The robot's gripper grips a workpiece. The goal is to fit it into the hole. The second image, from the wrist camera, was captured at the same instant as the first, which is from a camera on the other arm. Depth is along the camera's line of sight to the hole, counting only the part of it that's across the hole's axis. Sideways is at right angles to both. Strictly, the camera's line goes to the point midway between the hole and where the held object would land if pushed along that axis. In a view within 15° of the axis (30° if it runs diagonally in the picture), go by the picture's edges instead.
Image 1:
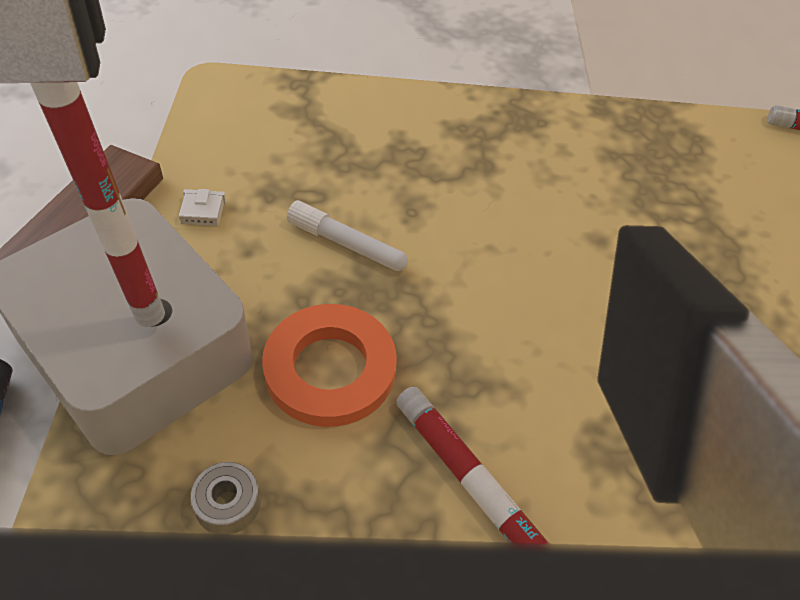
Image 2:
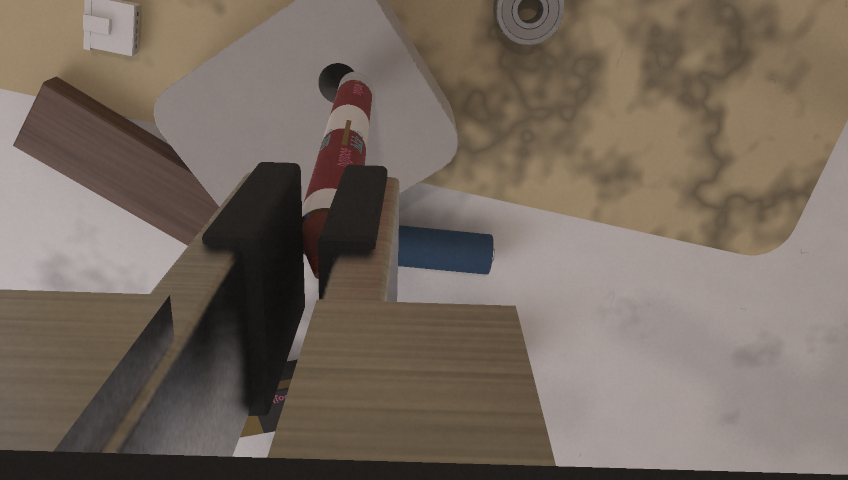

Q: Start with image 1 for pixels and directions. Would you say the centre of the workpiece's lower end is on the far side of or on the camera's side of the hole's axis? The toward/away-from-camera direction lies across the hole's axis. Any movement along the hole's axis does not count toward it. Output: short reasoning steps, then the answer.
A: Image 1: leading end at (150, 316), hole at (154, 312)
Image 2: leading end at (356, 87), hole at (338, 83)
Let g be the gap along the axis, d the offset away from image 1's camera, and s the offset to the right in image 1
s ≈ -1.5 mm
In image 1 it looks -0.9 mm out along the axis: 0.62 g + 0.78 d = -0.9
In image 2 it looks 4.8 mm across the axis (right is positive): -0.74 d - 0.68 s = 4.8
Solving: g = 5.0 mm, d = -5.1 mm
So: Camera's side

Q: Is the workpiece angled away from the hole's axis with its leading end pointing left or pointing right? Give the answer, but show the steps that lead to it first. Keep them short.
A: Leading end at (150, 316)
50 mm back along its center line: (107, 211)
If it were straight, that would be at (112, 207)
The difference has a component of 6.6 px left
At about 3.9 px/mm, that's 6.6 / 3.9 = 1.7 mm
Its rear end leans asin(1.7 / 50) = 2° that way, so its leading end points right
So: Right

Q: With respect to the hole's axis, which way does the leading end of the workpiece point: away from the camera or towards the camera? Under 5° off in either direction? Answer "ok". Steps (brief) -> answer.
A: If it were straight, the workpiece would be seen about 38° from end-on
It's seen about 37° from end-on
Its rear end leans 38 - 37 = 1° towards the camera, so its leading end points away from the camera
So: ok

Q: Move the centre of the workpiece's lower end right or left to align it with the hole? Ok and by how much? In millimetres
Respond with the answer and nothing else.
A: 1.5 mm right
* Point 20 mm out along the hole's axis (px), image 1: (141, 274)
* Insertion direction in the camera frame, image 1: [-0.06, 0.60, 0.79]
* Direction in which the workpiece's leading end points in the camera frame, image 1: [-0.03, 0.58, 0.81]
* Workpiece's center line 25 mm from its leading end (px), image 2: (351, 111)
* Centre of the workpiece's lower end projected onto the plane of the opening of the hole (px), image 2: (357, 84)
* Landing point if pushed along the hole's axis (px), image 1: (153, 325)
